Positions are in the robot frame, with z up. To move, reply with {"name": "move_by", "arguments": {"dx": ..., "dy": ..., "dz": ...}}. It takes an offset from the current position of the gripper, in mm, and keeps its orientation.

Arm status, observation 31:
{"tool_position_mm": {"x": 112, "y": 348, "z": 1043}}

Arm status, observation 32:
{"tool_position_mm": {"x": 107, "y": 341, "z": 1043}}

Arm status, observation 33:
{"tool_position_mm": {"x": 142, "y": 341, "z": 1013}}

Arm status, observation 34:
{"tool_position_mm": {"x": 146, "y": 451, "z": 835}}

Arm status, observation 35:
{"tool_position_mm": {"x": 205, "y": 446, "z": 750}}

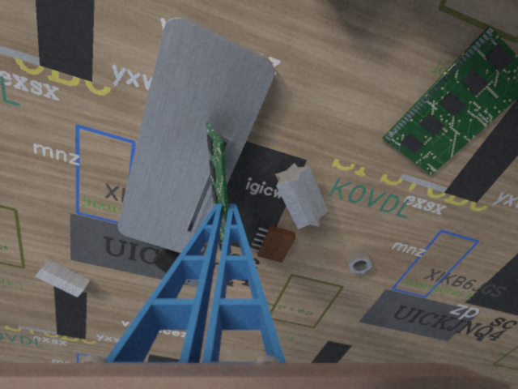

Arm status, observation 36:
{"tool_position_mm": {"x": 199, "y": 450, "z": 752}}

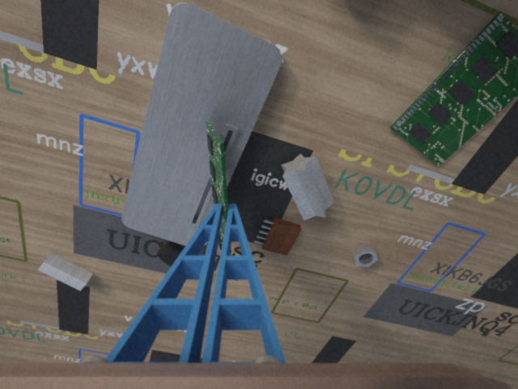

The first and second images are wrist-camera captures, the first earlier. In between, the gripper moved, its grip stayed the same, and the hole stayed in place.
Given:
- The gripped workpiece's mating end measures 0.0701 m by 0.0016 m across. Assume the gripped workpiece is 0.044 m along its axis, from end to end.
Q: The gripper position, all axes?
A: {"x": 199, "y": 450, "z": 752}
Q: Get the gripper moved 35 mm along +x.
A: {"name": "move_by", "arguments": {"dx": 35, "dy": 0, "dz": 0}}
